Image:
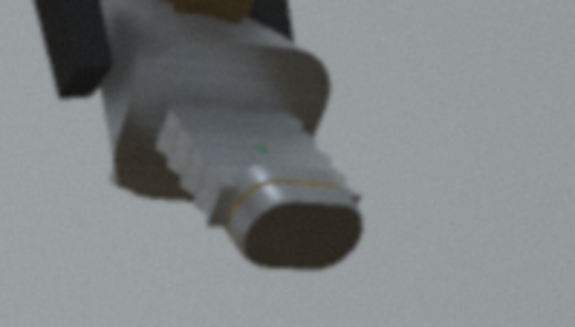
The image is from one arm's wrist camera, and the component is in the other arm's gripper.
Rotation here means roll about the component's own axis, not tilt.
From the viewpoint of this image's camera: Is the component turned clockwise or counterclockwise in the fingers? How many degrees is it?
clockwise, 9.1°
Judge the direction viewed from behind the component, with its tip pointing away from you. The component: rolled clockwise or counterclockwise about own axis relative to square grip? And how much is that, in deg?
counterclockwise, 9.1°
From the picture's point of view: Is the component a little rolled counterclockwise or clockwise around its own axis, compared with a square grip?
clockwise
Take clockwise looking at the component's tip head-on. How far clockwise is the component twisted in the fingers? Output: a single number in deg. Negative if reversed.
9.1
